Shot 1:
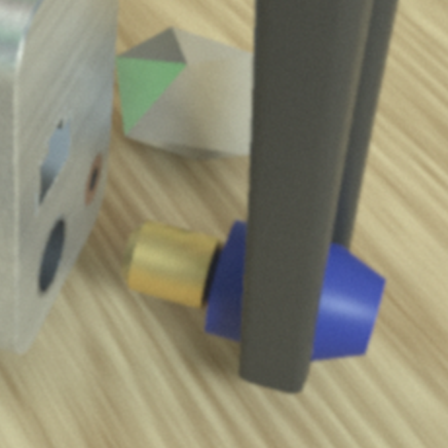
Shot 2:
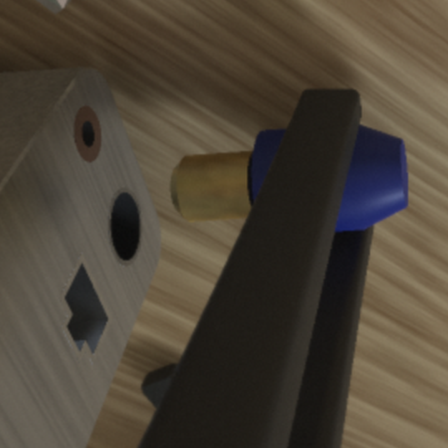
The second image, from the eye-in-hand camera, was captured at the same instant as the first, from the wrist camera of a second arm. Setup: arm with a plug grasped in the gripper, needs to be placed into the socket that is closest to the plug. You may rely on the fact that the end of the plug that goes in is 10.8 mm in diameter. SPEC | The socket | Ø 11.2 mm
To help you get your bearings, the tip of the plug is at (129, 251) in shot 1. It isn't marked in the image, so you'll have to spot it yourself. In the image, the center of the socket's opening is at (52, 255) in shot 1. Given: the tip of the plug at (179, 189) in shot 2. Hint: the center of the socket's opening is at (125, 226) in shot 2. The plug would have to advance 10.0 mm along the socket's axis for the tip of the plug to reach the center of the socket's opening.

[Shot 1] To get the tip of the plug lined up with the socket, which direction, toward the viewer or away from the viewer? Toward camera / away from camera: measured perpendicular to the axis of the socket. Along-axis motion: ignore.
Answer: Toward
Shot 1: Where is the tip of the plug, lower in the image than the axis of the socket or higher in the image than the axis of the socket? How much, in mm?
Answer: 4 mm higher
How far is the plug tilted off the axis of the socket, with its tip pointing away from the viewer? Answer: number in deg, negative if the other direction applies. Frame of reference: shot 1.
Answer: 0
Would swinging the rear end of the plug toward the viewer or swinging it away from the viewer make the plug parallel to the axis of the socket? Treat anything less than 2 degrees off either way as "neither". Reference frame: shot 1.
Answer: neither
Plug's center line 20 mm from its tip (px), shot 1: (262, 287)
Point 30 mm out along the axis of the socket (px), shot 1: (253, 310)
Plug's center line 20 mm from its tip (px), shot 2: (304, 180)
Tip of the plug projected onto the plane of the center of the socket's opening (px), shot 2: (116, 193)
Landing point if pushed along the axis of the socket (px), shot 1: (66, 235)
